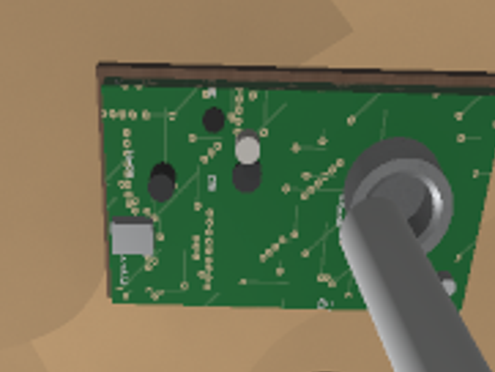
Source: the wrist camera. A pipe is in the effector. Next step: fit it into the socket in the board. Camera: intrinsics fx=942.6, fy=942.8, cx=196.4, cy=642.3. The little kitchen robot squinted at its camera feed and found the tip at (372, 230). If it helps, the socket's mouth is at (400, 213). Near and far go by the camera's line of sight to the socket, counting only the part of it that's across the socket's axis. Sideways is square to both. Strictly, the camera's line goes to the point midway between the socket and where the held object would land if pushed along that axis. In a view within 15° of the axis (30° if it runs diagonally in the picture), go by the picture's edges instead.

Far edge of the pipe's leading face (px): (381, 259)
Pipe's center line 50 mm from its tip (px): (426, 340)
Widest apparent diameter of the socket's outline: 74 px
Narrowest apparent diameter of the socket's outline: 64 px
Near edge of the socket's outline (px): (390, 180)
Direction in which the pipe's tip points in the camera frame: [-0.07, -0.72, 0.69]
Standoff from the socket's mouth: 2.9 mm
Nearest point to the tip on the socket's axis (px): (402, 218)
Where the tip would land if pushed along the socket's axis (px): (370, 226)
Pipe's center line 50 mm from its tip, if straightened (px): (400, 330)

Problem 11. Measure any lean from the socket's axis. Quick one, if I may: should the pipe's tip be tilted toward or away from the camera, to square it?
Away

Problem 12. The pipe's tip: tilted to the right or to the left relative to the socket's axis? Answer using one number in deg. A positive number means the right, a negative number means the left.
-4
